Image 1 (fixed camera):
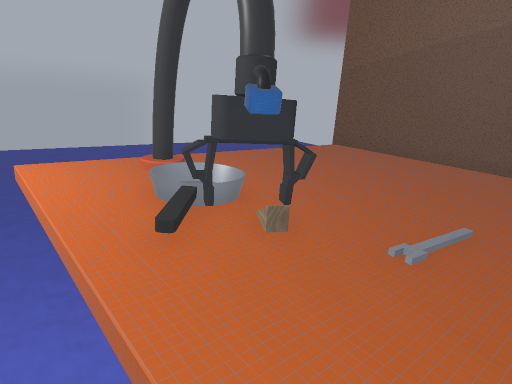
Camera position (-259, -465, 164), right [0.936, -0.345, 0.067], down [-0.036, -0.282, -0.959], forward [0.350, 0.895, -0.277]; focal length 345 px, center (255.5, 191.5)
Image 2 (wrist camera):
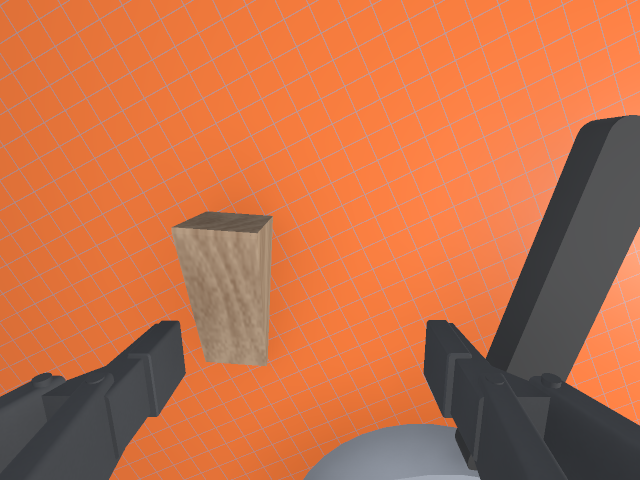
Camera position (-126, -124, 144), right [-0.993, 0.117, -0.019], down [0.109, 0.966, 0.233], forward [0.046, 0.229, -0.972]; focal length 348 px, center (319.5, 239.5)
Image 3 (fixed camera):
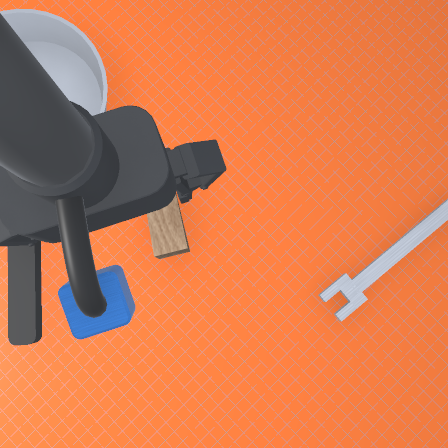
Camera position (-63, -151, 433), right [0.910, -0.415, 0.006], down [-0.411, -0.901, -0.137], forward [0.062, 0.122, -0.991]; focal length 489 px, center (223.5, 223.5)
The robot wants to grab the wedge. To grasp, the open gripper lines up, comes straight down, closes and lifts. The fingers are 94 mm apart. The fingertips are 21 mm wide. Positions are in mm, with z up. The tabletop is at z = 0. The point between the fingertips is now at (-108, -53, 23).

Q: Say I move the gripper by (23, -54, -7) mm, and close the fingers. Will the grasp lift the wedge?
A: Yes.
